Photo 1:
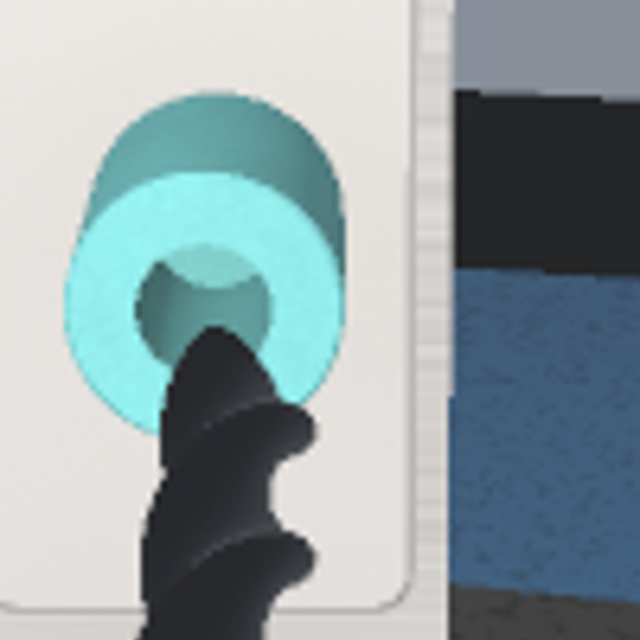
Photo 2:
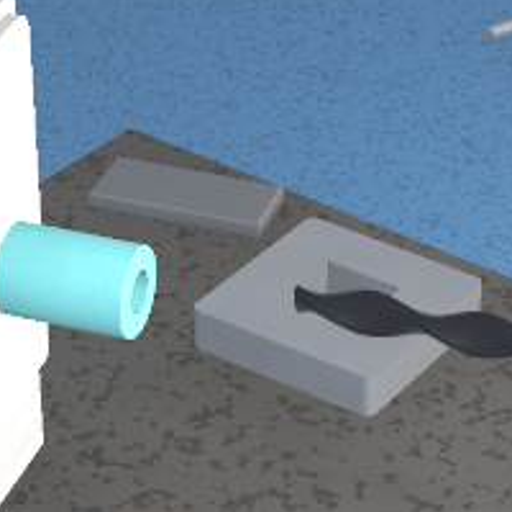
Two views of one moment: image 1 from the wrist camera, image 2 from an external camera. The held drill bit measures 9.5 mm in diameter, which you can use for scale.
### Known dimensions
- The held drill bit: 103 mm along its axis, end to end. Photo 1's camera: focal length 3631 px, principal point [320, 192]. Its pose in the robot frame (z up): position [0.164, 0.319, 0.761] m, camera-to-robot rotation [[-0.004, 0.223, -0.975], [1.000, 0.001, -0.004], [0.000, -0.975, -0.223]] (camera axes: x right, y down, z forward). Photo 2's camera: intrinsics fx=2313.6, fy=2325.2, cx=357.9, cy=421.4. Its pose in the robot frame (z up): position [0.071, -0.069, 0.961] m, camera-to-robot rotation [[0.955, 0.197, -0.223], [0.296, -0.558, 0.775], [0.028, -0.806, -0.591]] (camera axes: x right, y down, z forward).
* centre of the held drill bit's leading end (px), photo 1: [241, 392]
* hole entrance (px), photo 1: [203, 311]
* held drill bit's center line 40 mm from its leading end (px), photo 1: [224, 610]
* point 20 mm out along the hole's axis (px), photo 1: [193, 388]
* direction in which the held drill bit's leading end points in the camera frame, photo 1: [0.00, -0.23, 0.97]
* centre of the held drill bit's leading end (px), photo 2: [298, 299]
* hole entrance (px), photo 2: [139, 292]
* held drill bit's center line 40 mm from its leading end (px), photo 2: [485, 335]
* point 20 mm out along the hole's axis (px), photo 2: [229, 310]
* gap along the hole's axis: 33.9 mm
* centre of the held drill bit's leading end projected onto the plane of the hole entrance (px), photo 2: [145, 269]
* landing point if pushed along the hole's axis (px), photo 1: [252, 259]

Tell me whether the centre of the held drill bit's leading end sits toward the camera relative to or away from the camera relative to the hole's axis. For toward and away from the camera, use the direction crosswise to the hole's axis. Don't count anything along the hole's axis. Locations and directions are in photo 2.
away

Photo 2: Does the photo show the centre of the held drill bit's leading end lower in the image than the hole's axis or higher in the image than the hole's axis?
higher
